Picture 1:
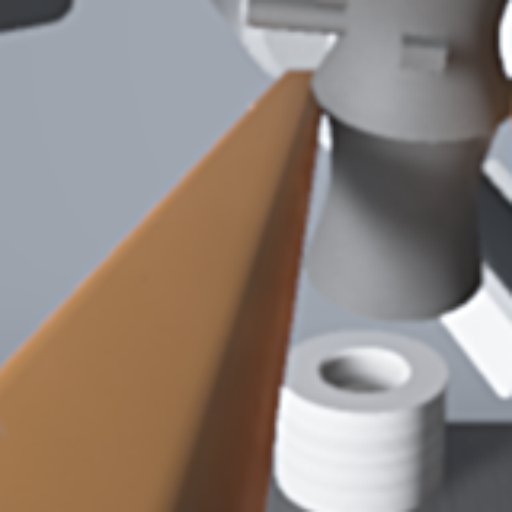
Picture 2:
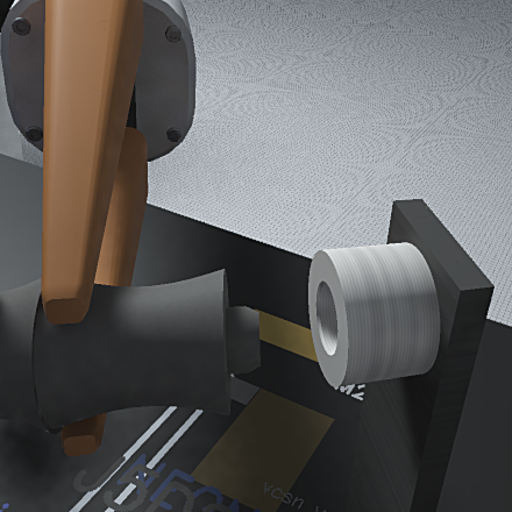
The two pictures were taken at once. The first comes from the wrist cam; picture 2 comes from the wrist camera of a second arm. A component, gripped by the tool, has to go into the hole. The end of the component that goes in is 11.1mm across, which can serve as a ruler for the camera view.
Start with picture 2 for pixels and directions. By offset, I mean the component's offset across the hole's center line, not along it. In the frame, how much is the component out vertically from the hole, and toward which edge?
2.1 mm, toward the bottom edge
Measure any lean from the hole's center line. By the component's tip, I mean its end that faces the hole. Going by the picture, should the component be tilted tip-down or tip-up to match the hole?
tip-up
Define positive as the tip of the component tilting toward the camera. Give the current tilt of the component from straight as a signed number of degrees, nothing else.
9.6
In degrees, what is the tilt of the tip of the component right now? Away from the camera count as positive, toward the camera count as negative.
-9.6°
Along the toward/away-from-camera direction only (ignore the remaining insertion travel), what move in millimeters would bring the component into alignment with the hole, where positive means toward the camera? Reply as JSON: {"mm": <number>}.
{"mm": 2.9}
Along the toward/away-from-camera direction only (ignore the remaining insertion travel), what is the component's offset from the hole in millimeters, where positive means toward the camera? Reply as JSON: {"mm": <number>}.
{"mm": -2.9}
